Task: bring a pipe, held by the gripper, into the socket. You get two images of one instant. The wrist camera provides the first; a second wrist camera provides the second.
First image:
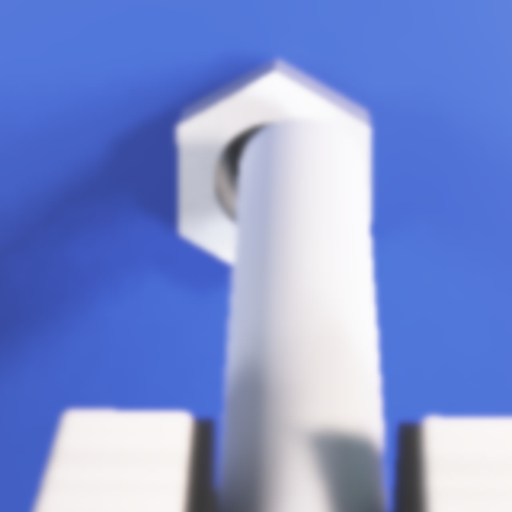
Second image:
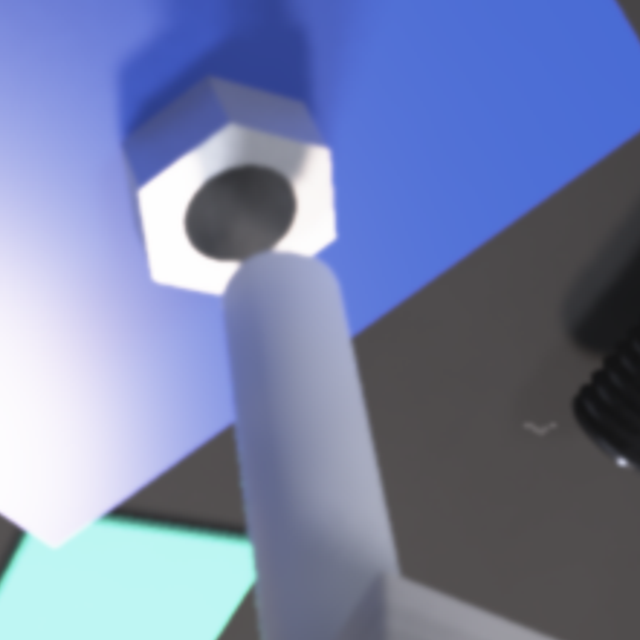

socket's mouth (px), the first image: (274, 181)
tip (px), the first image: (301, 174)
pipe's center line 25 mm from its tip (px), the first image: (302, 295)
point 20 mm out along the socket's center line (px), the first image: (269, 229)
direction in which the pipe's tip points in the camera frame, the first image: [-0.01, -0.46, 0.89]
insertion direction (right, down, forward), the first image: [0.00, -0.26, 0.97]
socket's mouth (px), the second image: (240, 215)
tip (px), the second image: (280, 300)
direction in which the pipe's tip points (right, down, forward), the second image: [-0.15, -0.67, 0.73]
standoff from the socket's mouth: 9.6 mm
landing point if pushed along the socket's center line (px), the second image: (254, 243)
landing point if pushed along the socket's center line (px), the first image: (302, 153)

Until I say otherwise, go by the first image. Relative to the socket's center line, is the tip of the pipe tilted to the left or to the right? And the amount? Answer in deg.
left, 1°

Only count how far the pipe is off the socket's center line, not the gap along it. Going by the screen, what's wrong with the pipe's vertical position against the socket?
It's high

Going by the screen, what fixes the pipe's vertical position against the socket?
Bring it lower

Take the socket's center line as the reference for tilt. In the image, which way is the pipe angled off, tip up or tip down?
Tip up

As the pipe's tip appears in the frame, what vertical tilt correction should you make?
Tip tilted down

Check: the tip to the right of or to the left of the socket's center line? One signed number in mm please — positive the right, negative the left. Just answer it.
+3.0
